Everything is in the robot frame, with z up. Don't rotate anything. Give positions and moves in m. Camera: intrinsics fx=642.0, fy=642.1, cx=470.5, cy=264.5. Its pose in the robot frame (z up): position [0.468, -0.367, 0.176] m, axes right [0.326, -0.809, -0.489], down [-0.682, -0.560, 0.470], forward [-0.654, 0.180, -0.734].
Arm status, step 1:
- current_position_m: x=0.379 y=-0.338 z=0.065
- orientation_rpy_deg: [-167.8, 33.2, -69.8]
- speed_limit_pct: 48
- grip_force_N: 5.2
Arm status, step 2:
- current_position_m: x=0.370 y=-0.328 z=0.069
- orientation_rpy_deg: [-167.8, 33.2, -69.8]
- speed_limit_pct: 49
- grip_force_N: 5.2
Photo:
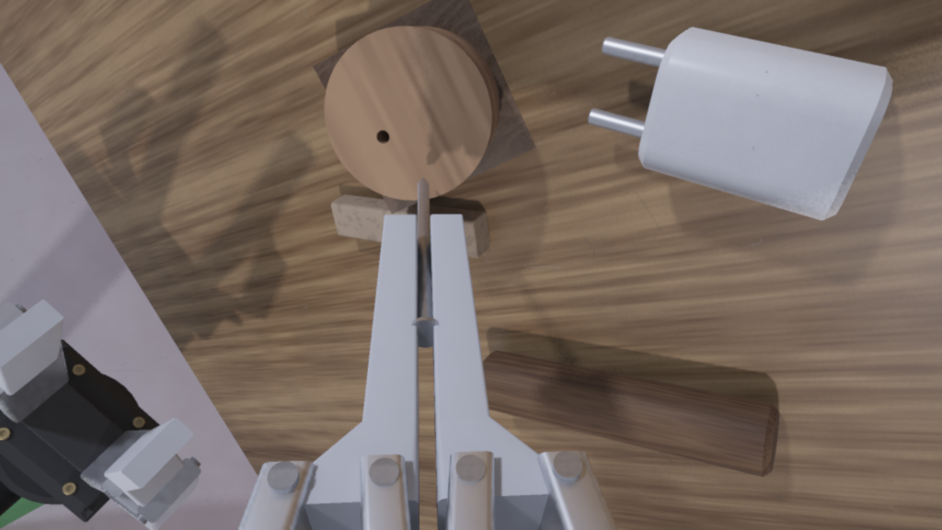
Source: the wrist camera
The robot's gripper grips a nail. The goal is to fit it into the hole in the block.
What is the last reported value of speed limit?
49%
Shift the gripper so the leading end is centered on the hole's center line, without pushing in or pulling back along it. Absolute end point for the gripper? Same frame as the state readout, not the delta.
x=0.374 y=-0.313 z=0.072
